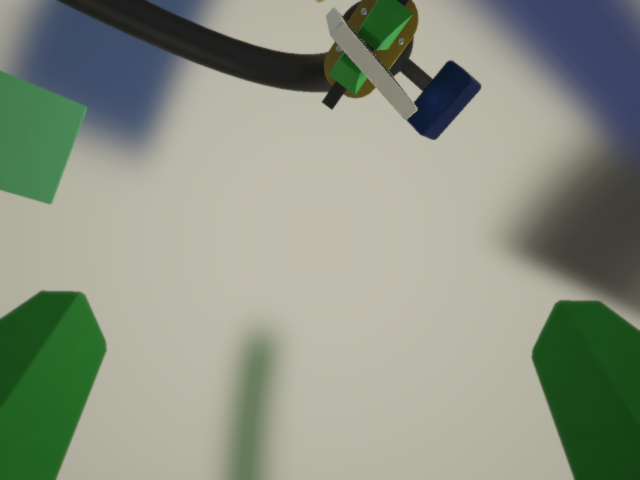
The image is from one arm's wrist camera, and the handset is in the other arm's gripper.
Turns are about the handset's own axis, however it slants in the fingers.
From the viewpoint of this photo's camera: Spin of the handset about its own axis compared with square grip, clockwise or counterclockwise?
Clockwise
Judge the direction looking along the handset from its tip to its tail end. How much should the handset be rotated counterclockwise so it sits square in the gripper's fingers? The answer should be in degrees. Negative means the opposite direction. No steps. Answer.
11.6
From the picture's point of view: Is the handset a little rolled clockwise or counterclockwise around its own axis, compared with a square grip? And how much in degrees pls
Clockwise, 11.6°
